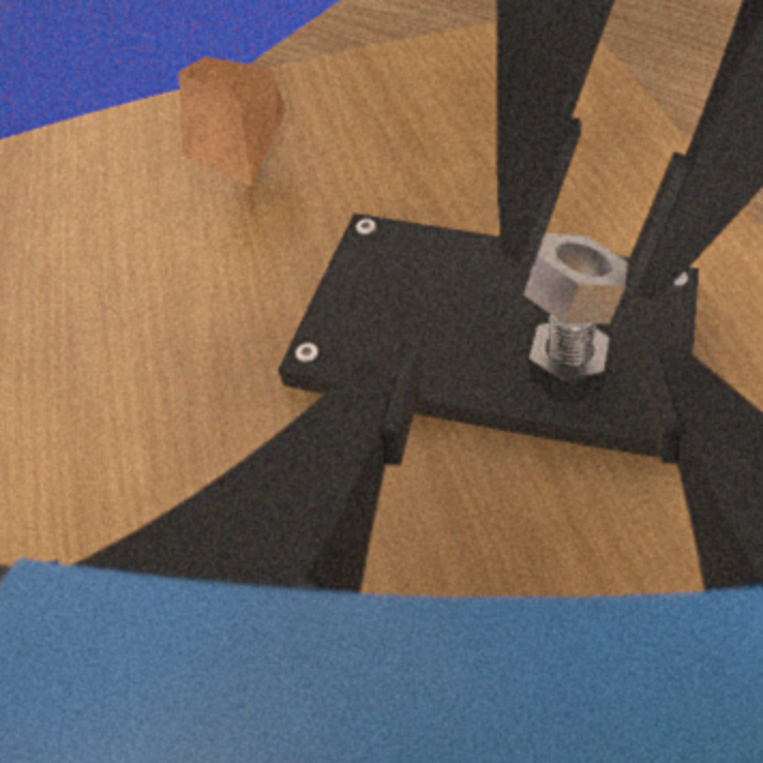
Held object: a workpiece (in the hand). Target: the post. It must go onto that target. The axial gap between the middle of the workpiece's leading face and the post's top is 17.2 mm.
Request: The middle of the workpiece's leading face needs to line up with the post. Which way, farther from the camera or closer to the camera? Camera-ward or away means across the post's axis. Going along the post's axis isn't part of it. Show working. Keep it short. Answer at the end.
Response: Lower end at [568, 297], post at [574, 311]
Gap along the axis ≈ 17.2 mm
Pushed straight on, it lands at [562, 355]
Its miss has a component of 45.1 px closer to the camera
Scale that way ≈ 3.82 px/mm
Offset = 45.1 / 3.82 = 11.8 mm
Answer: Farther
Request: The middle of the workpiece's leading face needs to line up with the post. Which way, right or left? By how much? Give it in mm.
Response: 1.4 mm right
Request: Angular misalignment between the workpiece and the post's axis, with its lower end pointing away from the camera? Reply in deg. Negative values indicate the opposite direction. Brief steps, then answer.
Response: Lower end at [568, 297]
10 mm back along its center line: [586, 252]
If it were straight, that would be at [572, 259]
The difference has a component of 11.9 px farther from the camera
At about 4.07 px/mm, that's 11.9 / 4.07 = 2.9 mm
Its rear end leans asin(2.9 / 10) = 17° that way, so its lower end points closer to the camera
Answer: -17
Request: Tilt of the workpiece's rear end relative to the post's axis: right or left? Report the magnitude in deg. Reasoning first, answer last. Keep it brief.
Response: Lower end at [568, 297]
10 mm back along its center line: [586, 252]
If it were straight, that would be at [572, 259]
The difference has a component of 13.3 px right
At about 5.72 px/mm, that's 13.3 / 5.72 = 2.3 mm
Its rear end leans asin(2.3 / 10) = 13° that way, so its lower end points left
Answer: 13° right
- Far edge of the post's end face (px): [576, 294]
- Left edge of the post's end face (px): [551, 308]
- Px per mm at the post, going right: 4.8
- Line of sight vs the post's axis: 41°
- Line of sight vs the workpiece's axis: 60°
